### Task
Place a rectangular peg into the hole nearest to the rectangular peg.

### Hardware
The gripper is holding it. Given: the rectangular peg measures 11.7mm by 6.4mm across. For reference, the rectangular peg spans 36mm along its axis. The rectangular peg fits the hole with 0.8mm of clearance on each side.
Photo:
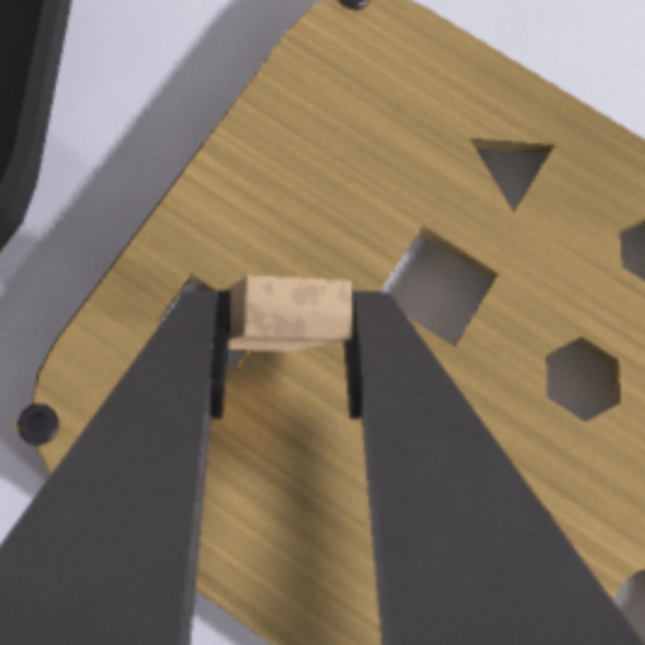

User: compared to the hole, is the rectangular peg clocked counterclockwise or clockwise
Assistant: counterclockwise

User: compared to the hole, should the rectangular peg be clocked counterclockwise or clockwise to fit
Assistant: clockwise

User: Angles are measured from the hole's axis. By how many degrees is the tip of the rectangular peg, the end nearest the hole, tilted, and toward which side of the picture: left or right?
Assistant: 5° to the left

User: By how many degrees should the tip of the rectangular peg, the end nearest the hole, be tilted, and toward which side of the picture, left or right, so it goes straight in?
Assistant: 5° to the right

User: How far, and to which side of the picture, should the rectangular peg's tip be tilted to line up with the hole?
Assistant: 5° to the right

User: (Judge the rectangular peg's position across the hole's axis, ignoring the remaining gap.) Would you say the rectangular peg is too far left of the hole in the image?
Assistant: No

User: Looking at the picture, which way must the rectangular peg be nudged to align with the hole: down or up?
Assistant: Up

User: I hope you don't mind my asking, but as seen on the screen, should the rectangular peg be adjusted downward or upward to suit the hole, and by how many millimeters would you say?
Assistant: Upward, 3.3 mm

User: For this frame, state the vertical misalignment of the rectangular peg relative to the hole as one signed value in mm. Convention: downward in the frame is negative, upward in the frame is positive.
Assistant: -3.3 mm

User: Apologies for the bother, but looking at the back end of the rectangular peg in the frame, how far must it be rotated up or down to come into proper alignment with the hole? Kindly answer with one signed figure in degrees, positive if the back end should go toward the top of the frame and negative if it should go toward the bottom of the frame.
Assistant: +11°
